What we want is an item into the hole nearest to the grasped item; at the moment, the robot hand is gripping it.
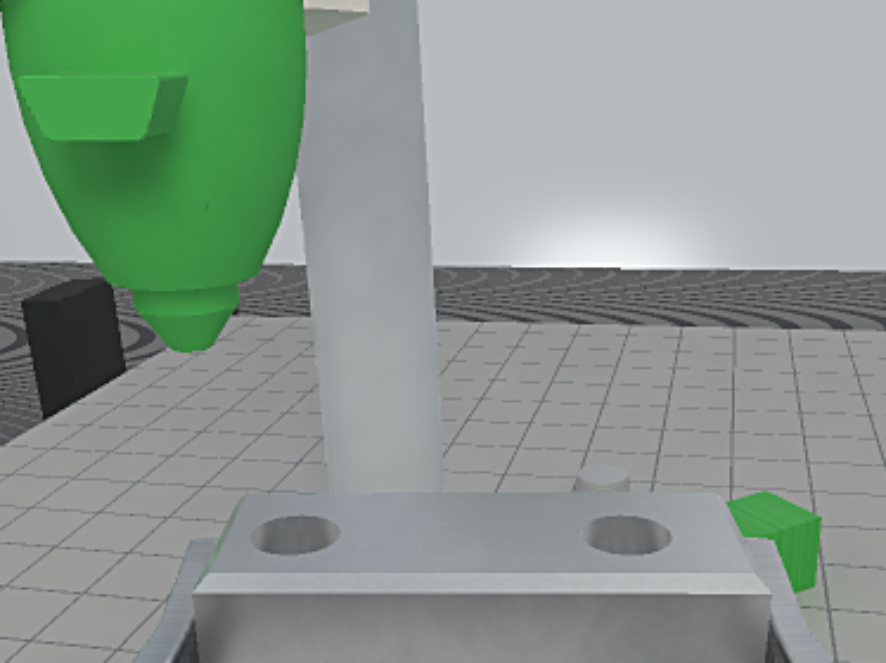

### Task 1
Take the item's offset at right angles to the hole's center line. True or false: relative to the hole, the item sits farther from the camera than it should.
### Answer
False
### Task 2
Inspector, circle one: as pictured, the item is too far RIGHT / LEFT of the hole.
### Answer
Left
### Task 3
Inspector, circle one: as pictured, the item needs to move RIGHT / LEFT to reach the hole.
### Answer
Right
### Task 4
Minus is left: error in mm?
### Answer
-9.1 mm
